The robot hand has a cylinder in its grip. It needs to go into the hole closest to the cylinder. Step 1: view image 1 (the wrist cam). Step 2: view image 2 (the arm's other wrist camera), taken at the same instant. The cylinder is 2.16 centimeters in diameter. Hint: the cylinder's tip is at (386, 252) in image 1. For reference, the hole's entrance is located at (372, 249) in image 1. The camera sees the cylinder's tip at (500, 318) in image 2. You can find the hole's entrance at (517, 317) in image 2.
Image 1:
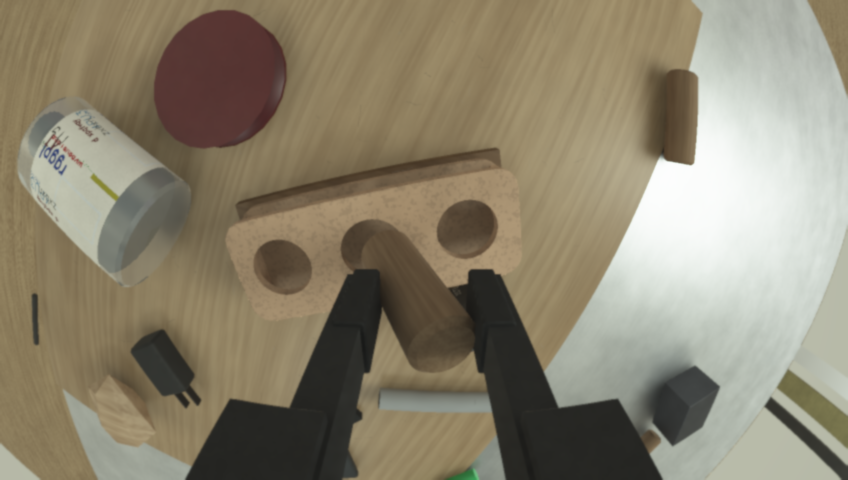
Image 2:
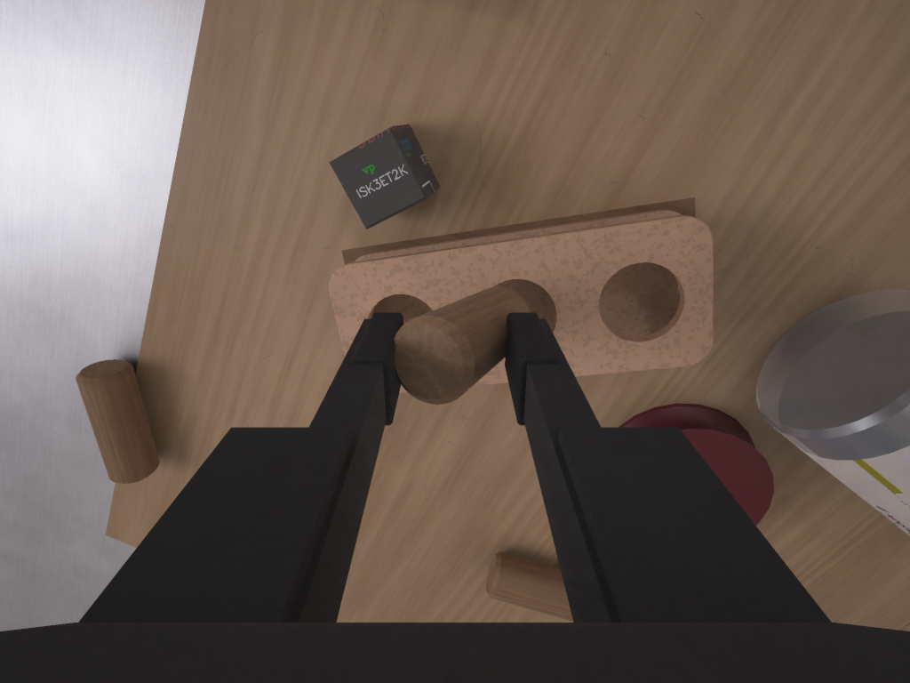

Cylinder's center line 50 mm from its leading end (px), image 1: (435, 332)
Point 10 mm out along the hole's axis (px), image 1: (372, 260)
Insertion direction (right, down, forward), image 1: [-0.14, -0.38, 0.91]
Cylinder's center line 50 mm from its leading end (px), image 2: (441, 354)
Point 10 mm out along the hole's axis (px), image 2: (516, 326)
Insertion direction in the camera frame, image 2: [0.14, -0.32, 0.94]
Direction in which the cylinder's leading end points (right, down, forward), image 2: [0.37, -0.22, 0.90]
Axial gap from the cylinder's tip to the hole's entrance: 0.2 cm
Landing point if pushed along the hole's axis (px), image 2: (501, 316)
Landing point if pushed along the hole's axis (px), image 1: (385, 249)

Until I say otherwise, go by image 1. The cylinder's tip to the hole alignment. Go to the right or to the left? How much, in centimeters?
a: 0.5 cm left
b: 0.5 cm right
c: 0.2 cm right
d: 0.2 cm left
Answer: a

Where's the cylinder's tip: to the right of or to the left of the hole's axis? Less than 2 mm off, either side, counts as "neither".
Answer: Right

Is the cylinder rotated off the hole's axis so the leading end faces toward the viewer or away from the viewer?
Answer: Toward

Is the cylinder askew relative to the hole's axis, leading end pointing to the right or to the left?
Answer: Left

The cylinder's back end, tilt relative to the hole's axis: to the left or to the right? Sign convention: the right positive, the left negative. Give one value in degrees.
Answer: 14
